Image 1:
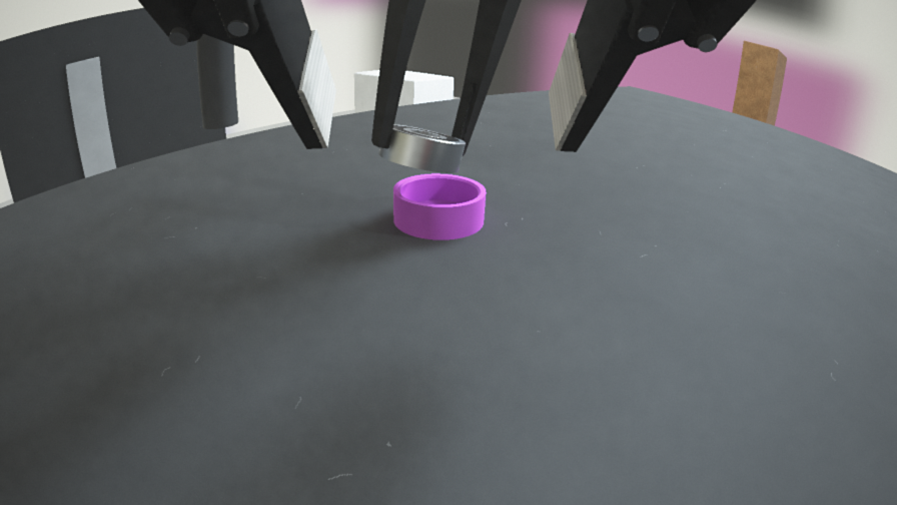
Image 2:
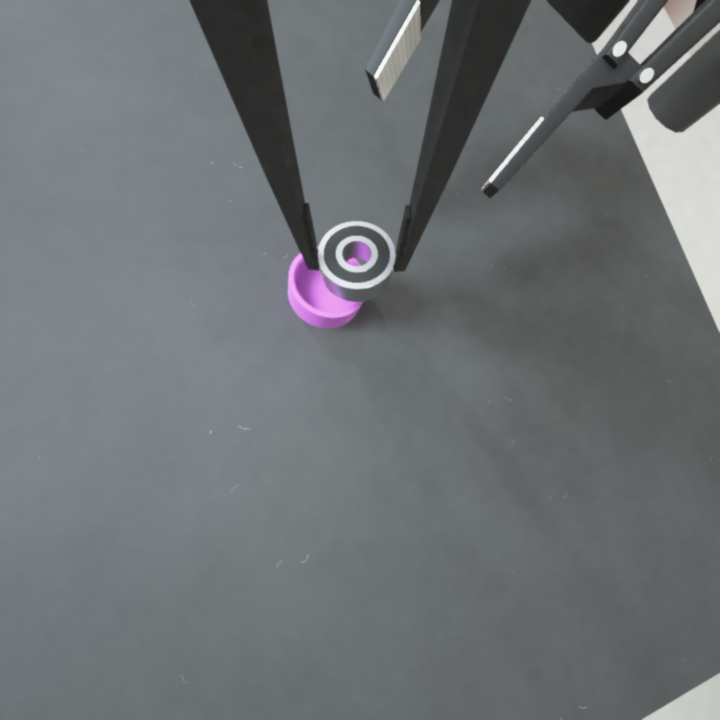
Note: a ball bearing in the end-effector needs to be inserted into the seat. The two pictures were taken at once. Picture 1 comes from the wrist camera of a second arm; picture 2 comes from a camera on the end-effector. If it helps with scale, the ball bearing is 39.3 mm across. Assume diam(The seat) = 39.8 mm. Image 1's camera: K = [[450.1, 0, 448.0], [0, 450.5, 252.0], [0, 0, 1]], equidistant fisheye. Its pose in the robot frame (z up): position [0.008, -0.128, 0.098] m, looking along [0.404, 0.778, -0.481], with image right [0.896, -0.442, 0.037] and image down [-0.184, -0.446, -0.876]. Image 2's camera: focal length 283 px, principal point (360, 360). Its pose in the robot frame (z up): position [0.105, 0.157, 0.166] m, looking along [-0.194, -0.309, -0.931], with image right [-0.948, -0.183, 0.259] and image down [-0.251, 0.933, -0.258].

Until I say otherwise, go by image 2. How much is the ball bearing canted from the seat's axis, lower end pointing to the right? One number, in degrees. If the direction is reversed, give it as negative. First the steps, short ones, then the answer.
Lower end at (356, 269)
10 mm back along its center line: (356, 258)
If it were straight, that would be at (361, 258)
The difference has a component of 4.5 px to the left
At about 1.96 px/mm, that's 4.5 / 1.96 = 2.3 mm
Its upper end leans asin(2.3 / 10) = 13° that way, so its lower end points to the right
Answer: 13

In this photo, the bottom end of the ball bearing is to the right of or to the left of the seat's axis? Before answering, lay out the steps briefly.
Lower end at (356, 269), seat at (329, 280)
Gap along the axis ≈ 16.3 mm
Pushed straight in, it lands at (349, 284)
Its miss has a component of 20.4 px to the right
Scale that way ≈ 1.7 px/mm
Offset = 20.4 / 1.7 = 12.0 mm
Answer: Right

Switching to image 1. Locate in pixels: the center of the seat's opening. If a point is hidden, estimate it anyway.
(439, 188)

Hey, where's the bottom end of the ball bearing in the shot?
(418, 161)

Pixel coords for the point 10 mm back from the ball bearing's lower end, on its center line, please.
(423, 141)

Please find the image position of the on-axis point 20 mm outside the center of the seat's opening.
(440, 151)

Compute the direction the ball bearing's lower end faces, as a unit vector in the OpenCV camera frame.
[-0.23, 0.91, 0.34]

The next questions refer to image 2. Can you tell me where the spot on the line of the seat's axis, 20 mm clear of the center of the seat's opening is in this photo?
(335, 260)

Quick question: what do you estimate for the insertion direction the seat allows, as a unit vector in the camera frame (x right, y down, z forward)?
[-0.26, 0.26, 0.93]

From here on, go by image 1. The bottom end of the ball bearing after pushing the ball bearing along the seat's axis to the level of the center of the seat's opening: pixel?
(418, 193)

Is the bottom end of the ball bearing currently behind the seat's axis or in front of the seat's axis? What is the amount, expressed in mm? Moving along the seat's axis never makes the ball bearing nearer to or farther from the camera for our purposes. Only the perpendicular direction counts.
6.4 mm in front

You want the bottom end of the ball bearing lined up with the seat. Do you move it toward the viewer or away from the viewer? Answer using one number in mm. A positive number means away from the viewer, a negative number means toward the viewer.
6.4
